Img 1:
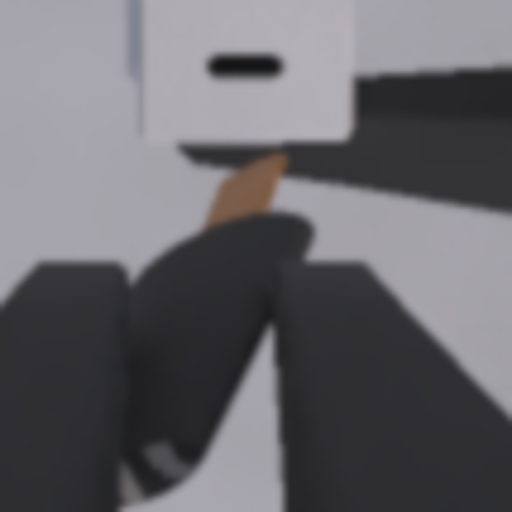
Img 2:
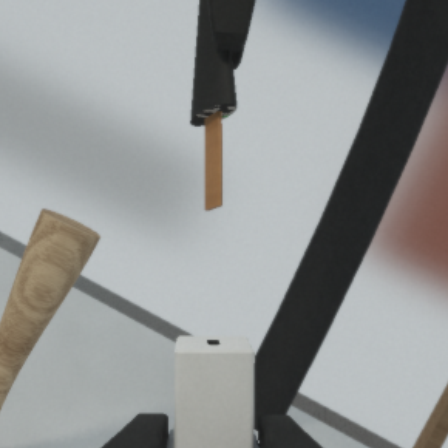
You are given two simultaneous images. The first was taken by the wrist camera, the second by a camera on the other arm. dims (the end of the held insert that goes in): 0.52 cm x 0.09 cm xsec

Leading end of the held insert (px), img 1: [252, 171]
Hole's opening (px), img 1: [244, 66]
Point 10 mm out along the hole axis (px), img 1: [247, 108]
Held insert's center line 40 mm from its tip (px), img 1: [150, 460]
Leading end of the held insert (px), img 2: [213, 208]
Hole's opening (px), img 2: [213, 342]
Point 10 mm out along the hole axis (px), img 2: [213, 283]
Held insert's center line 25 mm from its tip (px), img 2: [212, 65]
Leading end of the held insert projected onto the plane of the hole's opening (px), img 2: [212, 342]
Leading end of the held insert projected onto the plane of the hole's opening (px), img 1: [245, 67]
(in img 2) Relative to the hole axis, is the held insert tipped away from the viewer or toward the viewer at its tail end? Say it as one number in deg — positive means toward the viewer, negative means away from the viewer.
-9.0
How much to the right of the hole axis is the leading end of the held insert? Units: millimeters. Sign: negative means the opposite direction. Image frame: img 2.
-0.1
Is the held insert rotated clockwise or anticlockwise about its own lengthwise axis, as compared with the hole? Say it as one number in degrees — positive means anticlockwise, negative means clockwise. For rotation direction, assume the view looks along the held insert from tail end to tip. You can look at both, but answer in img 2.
28.5
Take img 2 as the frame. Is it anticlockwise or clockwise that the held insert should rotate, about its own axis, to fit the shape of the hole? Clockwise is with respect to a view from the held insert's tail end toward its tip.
Clockwise
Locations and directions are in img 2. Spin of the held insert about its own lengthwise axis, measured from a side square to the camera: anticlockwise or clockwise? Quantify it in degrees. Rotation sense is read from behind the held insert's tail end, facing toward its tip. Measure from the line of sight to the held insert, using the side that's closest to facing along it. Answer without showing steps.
Anticlockwise, 30.1°
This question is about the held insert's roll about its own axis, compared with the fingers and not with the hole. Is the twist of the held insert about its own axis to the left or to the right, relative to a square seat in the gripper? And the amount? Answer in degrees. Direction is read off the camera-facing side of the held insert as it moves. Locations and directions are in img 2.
Right, 28.6°
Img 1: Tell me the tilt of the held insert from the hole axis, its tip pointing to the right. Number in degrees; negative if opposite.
9.0
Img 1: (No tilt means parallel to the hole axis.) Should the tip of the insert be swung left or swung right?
It should be swung left.
